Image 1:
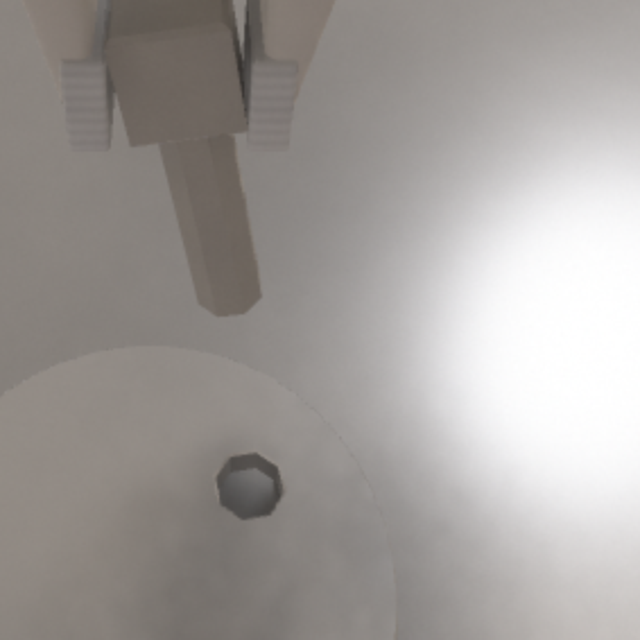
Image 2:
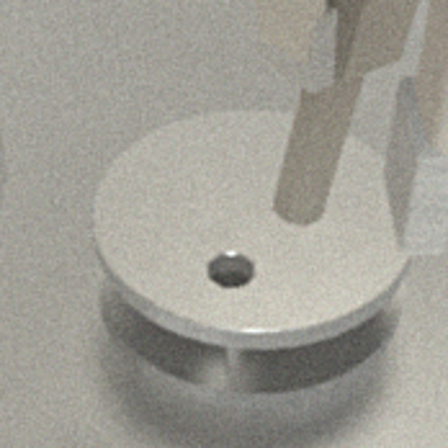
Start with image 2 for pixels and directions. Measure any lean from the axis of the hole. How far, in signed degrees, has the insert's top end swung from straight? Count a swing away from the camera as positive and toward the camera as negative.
+2°
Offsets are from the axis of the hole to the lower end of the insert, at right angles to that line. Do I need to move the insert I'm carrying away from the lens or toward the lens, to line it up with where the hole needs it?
I need to move it away from the lens.
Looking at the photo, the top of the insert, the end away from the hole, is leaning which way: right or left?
right
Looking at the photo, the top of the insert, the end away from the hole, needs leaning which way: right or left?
left
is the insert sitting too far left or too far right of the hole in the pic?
too far right
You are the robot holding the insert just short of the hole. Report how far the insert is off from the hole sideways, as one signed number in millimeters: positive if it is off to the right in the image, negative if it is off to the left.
+16.8 mm
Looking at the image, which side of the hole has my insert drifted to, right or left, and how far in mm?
Right, 16.8 mm
